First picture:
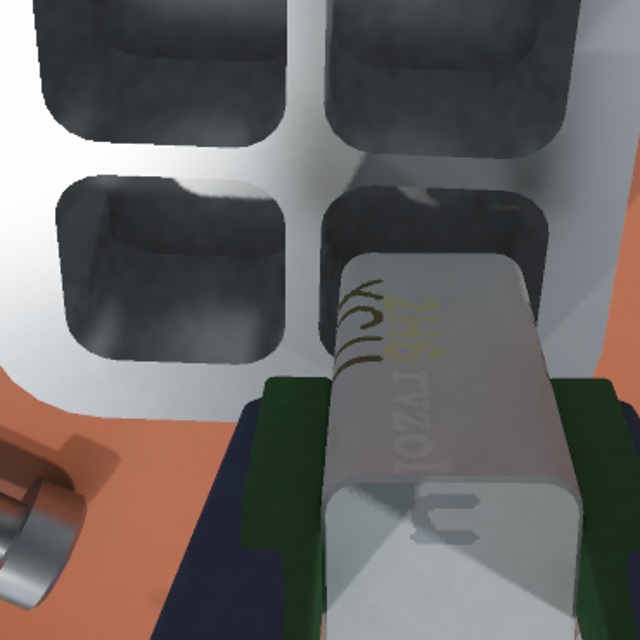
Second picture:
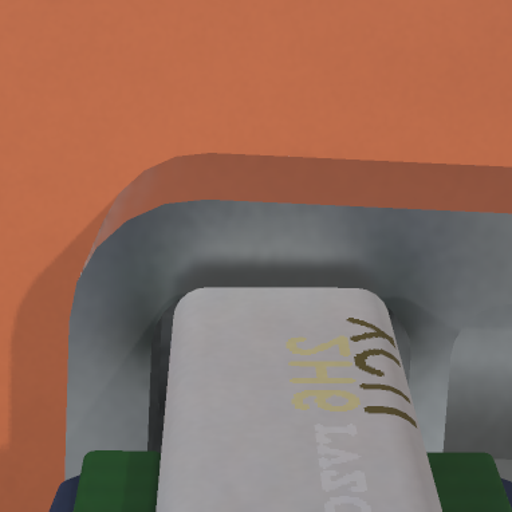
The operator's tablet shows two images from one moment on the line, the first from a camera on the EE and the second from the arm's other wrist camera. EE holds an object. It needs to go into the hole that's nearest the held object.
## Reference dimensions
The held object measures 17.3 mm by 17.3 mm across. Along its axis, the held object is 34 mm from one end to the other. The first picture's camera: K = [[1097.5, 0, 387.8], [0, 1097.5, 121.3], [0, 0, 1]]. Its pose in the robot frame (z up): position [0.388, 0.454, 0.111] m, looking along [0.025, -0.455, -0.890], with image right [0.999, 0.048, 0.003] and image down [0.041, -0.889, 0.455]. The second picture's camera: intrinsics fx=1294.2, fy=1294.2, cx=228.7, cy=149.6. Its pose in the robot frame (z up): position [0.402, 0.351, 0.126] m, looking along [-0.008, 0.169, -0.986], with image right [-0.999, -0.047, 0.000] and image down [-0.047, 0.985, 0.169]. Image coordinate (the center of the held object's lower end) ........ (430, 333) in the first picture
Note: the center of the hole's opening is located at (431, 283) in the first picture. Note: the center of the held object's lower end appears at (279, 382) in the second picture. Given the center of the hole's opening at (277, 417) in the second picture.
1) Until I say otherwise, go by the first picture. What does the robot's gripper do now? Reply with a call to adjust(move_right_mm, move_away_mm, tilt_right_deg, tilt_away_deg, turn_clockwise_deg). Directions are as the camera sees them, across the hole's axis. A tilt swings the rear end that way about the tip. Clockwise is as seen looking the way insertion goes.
adjust(0.3, -4.0, -1, 9, 2)
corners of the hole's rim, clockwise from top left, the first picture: (321, 183), (554, 192), (530, 375), (317, 367)
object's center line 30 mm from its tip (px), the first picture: (446, 543)
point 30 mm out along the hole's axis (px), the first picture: (446, 524)
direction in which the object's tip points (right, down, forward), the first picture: [0.00, -0.32, 0.95]
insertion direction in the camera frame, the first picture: [0.00, -0.46, 0.89]
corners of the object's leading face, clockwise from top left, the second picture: (173, 285), (390, 286), (380, 475), (174, 474)
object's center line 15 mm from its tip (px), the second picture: (287, 485)
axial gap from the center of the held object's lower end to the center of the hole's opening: 2.5 mm
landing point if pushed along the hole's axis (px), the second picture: (278, 372)
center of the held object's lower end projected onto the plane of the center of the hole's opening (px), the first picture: (429, 317)
